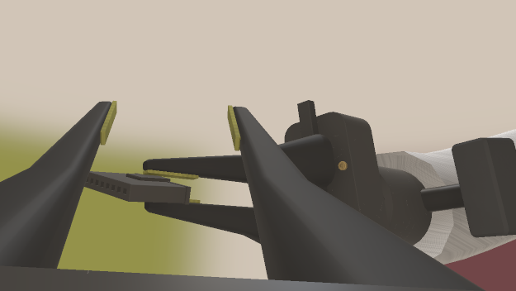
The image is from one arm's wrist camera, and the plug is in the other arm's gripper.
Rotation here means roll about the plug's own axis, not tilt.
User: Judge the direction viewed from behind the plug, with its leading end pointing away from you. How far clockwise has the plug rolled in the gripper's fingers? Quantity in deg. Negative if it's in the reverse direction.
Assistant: -19
